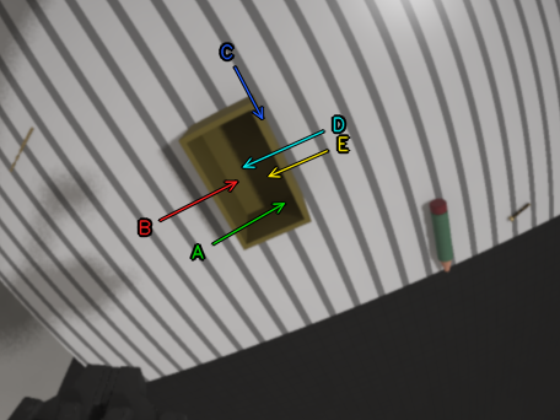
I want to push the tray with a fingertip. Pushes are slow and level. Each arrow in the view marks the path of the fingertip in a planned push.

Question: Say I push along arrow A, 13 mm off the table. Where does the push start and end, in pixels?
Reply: From [213, 243] to [283, 203]

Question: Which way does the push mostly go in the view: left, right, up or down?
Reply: right

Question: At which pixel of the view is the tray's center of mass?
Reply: [248, 167]

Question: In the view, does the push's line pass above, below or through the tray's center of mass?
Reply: Below it

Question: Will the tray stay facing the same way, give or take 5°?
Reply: No
